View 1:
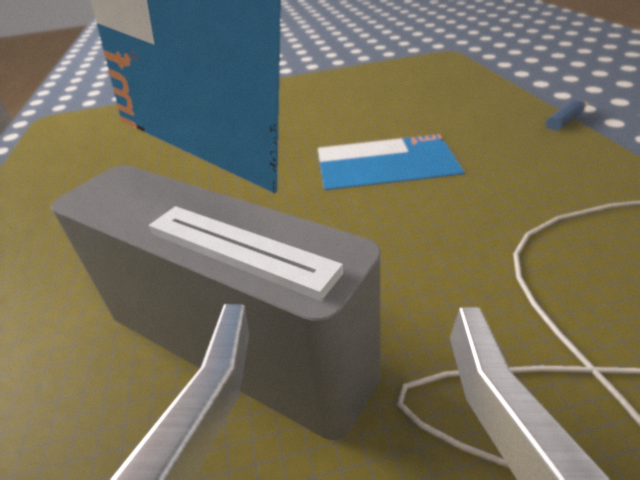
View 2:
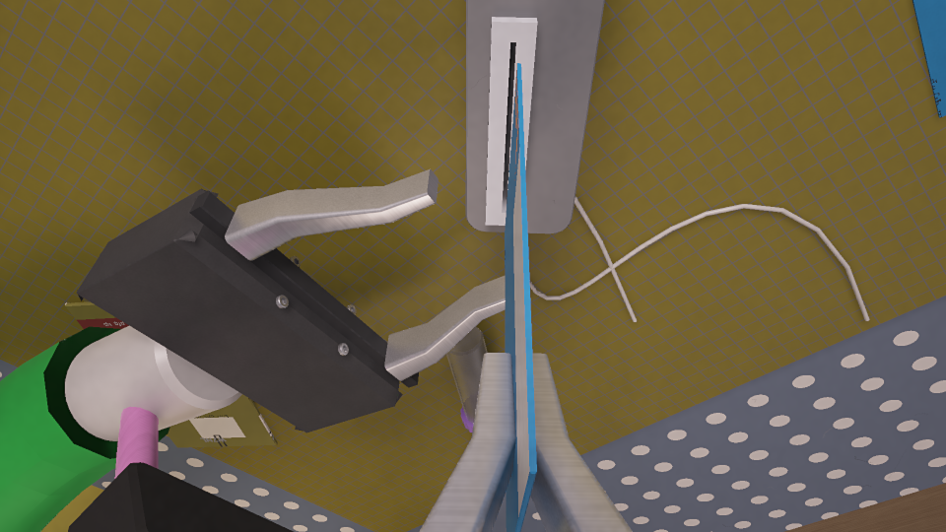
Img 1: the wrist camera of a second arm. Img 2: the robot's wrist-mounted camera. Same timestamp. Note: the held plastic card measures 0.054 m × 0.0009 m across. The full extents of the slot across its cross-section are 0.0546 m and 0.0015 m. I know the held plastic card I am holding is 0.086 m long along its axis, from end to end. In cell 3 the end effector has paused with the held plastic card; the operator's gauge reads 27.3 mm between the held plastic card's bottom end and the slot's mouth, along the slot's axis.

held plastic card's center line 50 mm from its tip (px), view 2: (514, 334)

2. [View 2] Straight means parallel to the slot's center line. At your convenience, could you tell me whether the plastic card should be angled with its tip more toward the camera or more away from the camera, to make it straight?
Away

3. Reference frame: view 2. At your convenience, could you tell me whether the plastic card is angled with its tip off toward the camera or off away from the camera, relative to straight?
Toward
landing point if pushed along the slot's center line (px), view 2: (510, 110)
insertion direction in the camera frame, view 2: [0.04, -0.66, 0.75]

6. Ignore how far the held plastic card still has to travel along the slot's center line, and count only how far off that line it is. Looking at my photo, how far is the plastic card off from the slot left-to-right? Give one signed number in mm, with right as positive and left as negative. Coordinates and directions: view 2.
+0.8 mm

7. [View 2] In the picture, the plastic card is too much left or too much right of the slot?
Too much right

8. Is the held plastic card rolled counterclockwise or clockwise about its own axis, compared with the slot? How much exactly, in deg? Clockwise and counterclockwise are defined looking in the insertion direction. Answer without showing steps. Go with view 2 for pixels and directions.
clockwise, 0.1°
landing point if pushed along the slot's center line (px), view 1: (217, 234)
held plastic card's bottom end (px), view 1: (193, 154)
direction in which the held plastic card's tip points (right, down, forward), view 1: [-0.08, 0.72, 0.69]
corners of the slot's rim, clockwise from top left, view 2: (510, 45), (516, 45), (506, 210), (501, 210)
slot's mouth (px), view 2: (508, 136)
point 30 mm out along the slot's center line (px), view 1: (213, 151)

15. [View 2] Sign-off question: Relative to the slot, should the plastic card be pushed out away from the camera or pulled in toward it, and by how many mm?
Out away from the camera, 8.3 mm

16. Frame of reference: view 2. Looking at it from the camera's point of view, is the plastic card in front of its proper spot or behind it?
front
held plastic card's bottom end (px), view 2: (511, 160)
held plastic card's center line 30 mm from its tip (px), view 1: (177, 38)
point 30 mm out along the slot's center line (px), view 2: (508, 194)
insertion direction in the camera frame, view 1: [0.08, 0.78, 0.62]
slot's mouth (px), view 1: (237, 243)

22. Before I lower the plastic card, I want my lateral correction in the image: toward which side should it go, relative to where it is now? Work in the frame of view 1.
The right.
